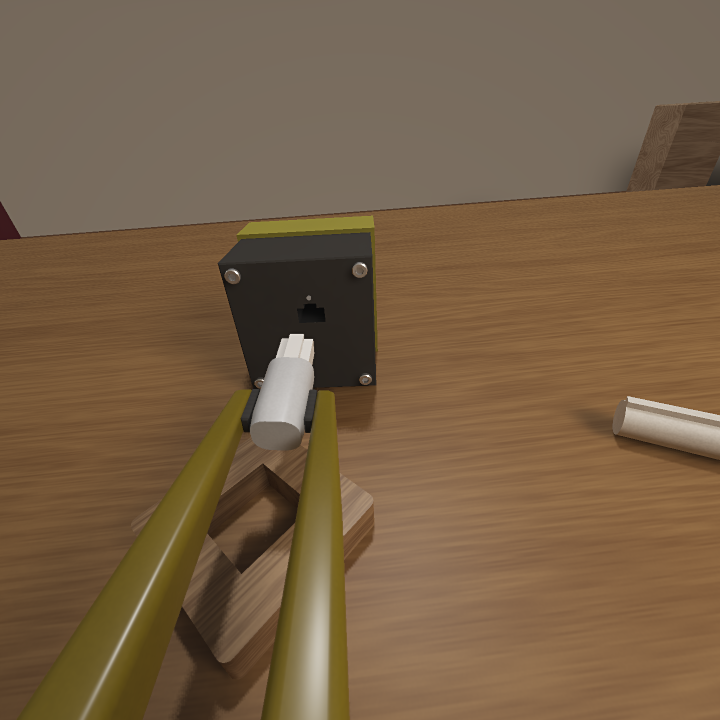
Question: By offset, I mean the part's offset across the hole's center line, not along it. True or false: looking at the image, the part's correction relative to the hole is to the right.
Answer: True
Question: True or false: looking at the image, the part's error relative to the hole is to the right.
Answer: False
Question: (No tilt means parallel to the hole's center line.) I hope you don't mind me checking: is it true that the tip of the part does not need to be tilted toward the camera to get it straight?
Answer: Yes
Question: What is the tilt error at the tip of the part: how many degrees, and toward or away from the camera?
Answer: 5° toward the camera
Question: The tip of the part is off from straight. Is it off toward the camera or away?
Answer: toward
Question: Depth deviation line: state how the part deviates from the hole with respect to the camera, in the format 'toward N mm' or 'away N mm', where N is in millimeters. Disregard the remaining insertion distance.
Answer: toward 2 mm
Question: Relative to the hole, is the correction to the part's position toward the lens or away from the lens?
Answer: Away from the lens
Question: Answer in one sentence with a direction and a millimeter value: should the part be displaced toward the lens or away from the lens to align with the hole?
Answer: It should be displaced 2 mm away from the lens.
